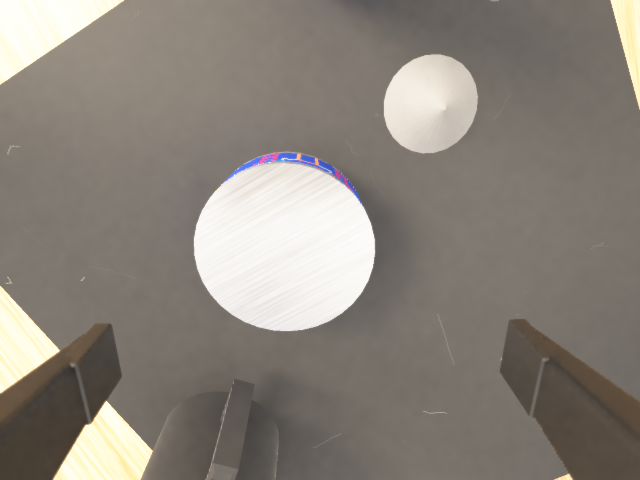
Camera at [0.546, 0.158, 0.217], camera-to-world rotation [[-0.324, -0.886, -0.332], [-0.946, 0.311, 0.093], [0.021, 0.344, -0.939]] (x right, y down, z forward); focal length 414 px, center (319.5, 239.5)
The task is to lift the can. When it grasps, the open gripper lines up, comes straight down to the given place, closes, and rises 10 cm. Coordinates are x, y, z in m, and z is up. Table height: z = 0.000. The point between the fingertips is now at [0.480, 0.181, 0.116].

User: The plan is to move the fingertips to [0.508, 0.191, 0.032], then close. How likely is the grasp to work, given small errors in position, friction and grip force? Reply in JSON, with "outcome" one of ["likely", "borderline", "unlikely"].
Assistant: {"outcome": "borderline"}
